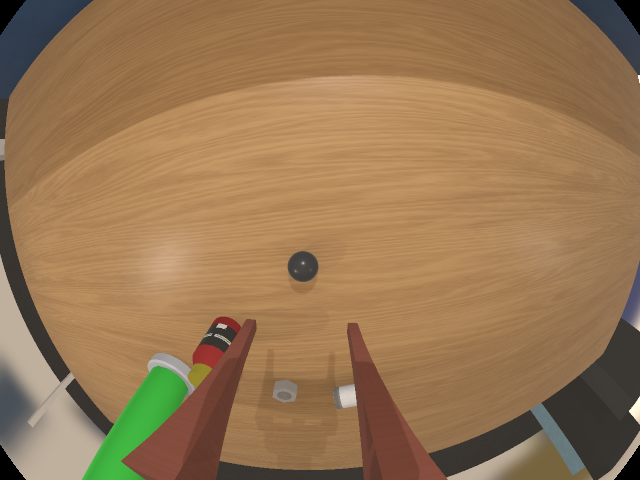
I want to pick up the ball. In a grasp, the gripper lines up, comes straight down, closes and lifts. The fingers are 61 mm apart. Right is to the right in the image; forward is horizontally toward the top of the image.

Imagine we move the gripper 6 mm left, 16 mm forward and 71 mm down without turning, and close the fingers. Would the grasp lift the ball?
No.

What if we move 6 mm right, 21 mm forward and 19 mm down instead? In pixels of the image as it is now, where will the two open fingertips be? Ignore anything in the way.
[267, 284] and [355, 287]

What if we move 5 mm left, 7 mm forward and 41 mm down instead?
[261, 287] and [336, 289]

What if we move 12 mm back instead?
[258, 337] and [346, 340]

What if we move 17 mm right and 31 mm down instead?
[286, 301] and [364, 302]
